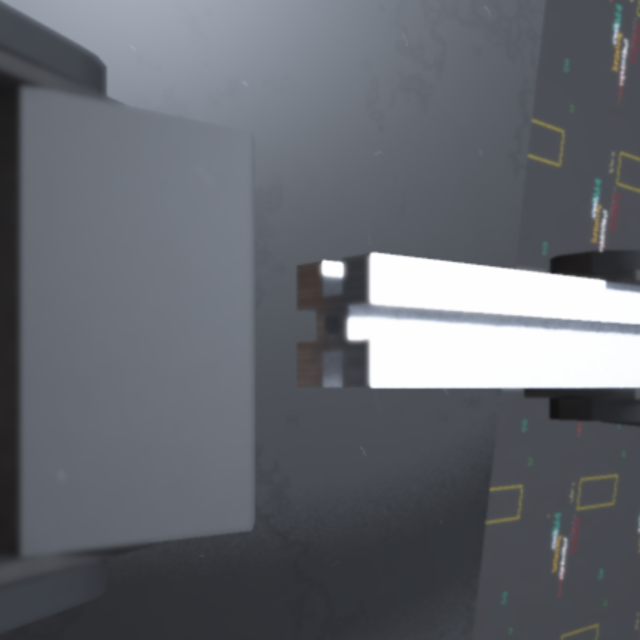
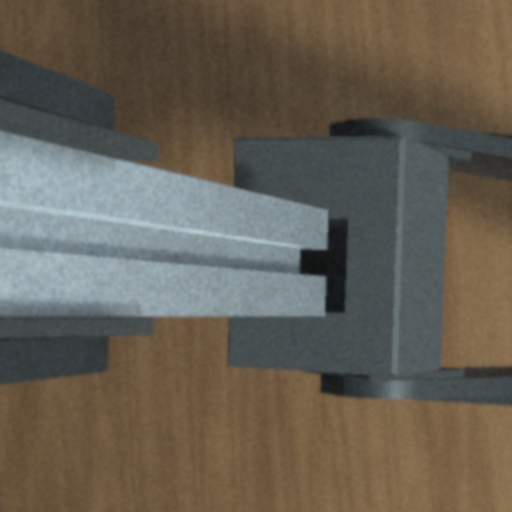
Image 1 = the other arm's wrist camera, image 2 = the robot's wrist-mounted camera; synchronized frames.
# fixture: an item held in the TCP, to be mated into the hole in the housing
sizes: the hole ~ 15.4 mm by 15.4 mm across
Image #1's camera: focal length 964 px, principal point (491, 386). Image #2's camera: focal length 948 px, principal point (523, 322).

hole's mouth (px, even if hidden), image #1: (176, 321)
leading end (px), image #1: (332, 323)
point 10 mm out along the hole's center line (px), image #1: (258, 325)
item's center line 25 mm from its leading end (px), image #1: (485, 331)
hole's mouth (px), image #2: (303, 264)
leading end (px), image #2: (278, 261)
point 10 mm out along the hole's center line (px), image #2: (272, 261)
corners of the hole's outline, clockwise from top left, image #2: (262, 216), (348, 217), (345, 313), (259, 309)
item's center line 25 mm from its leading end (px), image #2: (174, 250)
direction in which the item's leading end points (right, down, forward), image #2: [0.24, -0.01, 0.97]
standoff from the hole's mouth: 17.0 mm
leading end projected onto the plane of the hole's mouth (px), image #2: (330, 267)
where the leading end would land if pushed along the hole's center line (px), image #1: (198, 316)

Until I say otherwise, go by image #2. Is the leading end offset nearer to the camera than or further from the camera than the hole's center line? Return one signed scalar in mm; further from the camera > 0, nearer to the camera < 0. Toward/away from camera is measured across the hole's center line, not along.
-4.9

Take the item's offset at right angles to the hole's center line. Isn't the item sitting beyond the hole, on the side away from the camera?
No

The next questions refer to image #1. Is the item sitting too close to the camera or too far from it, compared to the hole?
Too close

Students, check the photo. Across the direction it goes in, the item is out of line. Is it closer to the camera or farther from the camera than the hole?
Closer
